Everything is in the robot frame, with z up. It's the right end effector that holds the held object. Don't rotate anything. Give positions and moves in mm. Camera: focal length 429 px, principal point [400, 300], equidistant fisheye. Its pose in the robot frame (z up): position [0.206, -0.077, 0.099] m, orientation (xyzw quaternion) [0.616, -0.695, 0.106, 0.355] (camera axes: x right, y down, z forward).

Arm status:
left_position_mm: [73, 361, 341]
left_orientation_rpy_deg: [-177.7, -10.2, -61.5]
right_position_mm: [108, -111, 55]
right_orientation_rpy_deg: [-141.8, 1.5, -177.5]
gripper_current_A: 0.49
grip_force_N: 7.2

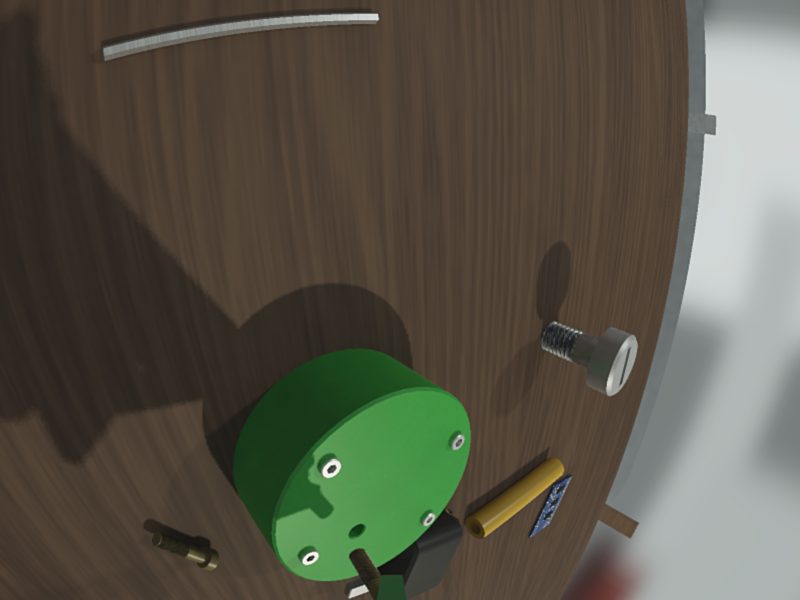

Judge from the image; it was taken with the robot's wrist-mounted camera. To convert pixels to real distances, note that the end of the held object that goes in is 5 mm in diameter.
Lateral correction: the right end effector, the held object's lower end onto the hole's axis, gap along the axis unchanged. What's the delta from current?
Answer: [-7, -7, 0]
